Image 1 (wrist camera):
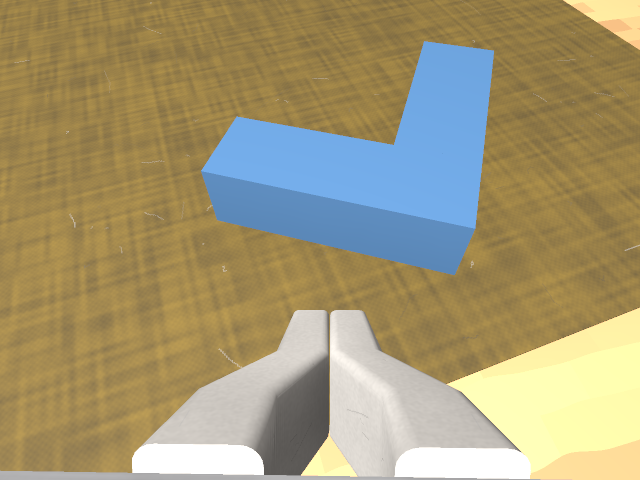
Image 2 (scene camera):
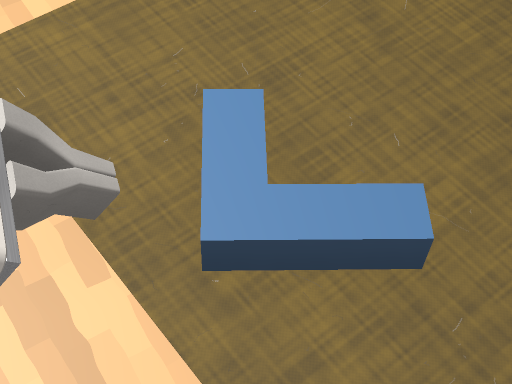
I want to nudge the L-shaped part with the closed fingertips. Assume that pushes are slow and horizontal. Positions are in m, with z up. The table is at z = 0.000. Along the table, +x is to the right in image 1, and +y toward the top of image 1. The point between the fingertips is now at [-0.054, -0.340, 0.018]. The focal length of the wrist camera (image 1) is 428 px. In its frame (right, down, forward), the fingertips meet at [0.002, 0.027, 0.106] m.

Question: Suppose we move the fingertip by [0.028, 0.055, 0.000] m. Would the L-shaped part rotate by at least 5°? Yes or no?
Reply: Yes

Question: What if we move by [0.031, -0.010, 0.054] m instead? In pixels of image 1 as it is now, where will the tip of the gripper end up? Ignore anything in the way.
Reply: [563, 259]

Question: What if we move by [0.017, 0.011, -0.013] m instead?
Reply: [386, 331]
